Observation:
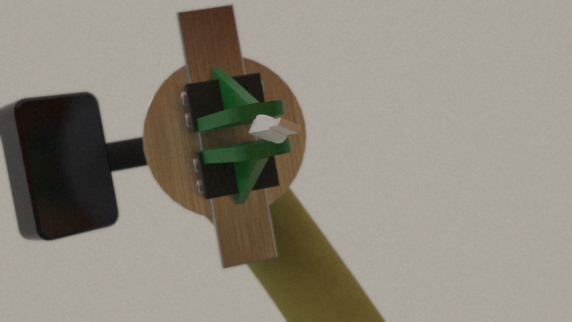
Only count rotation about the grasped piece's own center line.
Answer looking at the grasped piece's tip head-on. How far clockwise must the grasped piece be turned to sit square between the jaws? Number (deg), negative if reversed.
-32
